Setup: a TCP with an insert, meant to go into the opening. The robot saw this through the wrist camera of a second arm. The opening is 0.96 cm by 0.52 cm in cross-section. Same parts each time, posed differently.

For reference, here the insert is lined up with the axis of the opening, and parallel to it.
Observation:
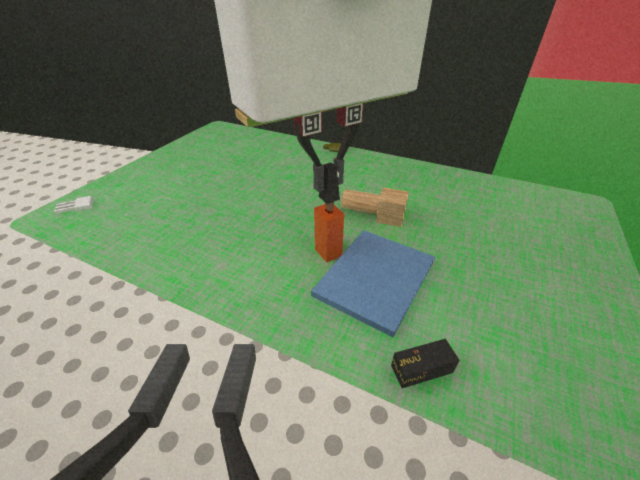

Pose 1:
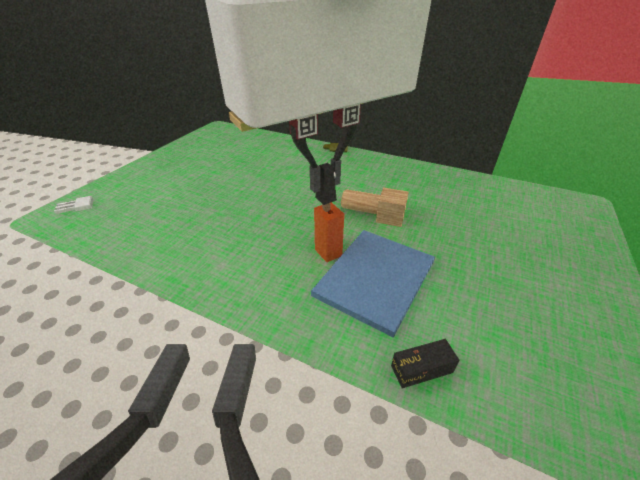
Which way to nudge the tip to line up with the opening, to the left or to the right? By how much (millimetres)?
right, 2.9 mm
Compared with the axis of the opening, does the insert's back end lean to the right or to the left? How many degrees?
0.0°
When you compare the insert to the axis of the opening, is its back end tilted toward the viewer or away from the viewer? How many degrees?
0.0°

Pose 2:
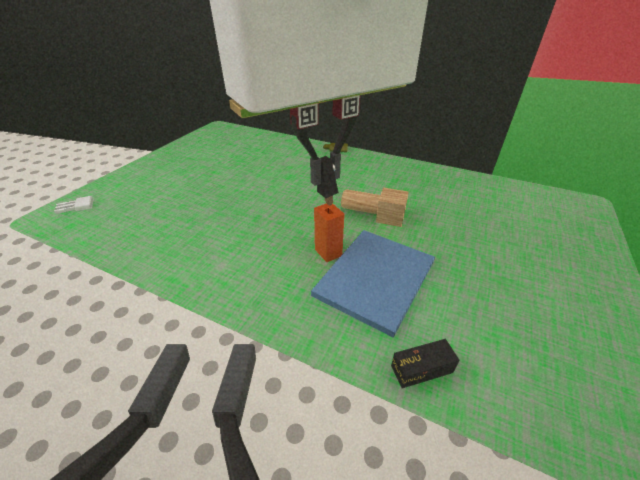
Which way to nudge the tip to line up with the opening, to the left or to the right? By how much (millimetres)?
right, 0.1 mm
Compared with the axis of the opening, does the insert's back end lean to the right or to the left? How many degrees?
left, 5.5°
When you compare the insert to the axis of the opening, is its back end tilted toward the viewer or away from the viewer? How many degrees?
0.0°

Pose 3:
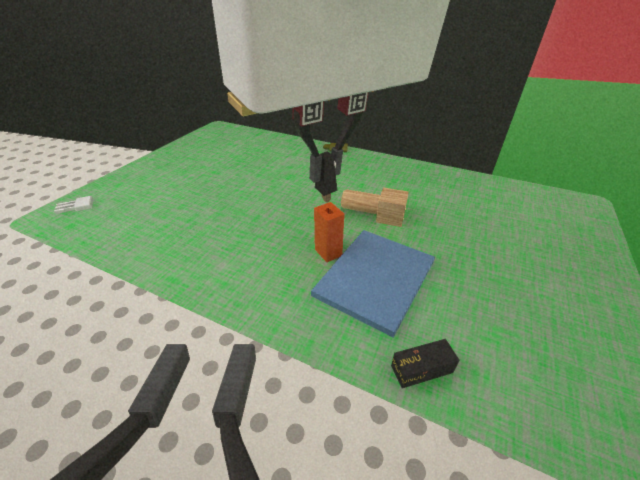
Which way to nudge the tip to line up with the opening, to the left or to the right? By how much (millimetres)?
right, 2.7 mm
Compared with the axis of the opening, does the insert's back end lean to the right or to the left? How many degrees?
left, 0.3°
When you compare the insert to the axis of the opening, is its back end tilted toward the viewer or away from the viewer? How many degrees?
toward, 4.7°

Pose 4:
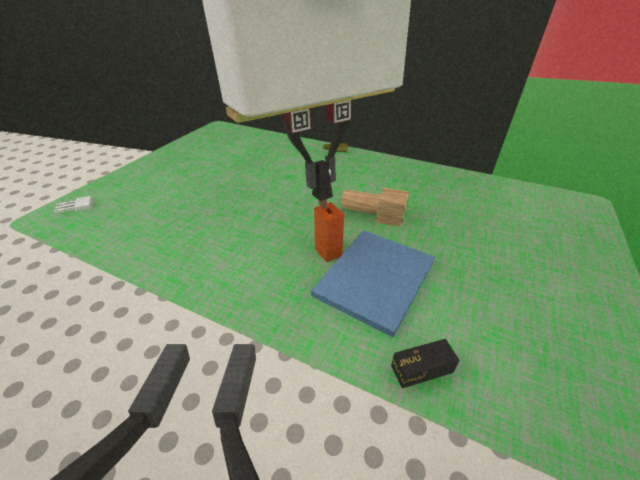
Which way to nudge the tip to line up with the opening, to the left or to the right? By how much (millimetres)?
right, 5.6 mm
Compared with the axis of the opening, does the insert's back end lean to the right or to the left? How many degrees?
left, 2.0°
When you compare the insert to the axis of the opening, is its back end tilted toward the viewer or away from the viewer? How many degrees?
away, 3.1°

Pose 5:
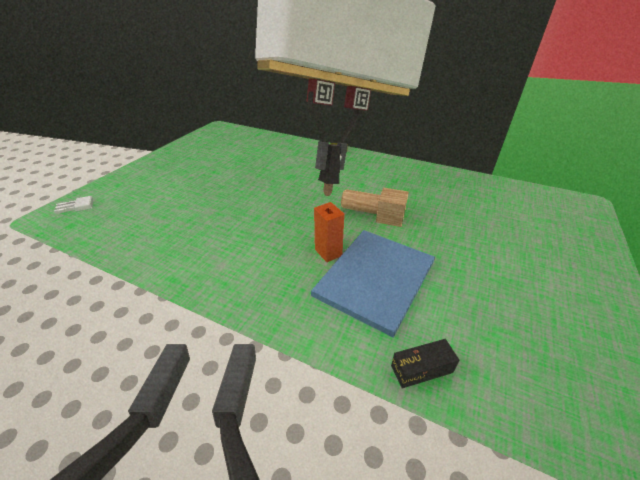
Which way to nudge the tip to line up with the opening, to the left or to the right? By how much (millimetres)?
right, 2.2 mm
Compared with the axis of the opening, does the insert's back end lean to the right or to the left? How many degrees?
right, 7.2°
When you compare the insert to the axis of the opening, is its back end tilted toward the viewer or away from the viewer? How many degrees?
away, 17.7°

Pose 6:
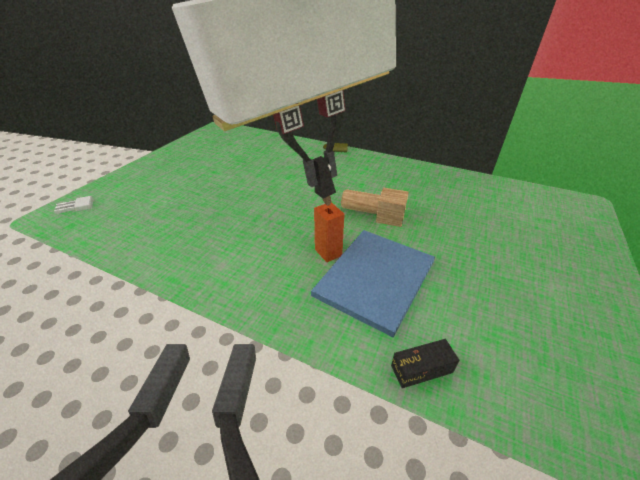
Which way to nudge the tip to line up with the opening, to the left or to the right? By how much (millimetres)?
right, 1.5 mm
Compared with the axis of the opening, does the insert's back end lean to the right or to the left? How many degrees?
left, 9.0°
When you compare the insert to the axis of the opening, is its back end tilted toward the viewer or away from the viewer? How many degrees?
away, 0.3°

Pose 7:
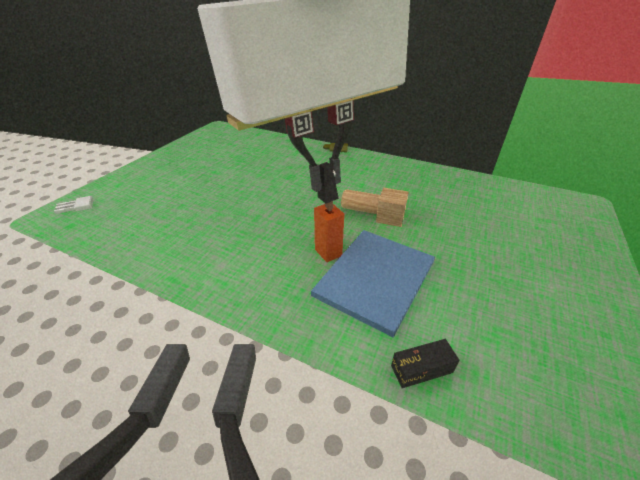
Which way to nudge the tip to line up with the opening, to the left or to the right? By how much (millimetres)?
left, 0.1 mm
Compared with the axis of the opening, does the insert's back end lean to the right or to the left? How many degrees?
left, 4.8°
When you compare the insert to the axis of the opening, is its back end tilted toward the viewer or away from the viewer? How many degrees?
away, 2.1°
